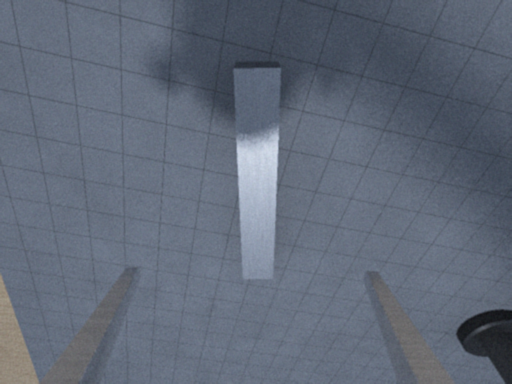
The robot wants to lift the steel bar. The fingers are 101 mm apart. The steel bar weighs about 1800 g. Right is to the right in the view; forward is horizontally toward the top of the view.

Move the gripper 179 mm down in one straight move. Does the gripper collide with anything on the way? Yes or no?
Yes

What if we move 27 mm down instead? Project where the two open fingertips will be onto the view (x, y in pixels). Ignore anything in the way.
[157, 232] and [348, 235]

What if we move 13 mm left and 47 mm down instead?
[144, 209] and [317, 213]
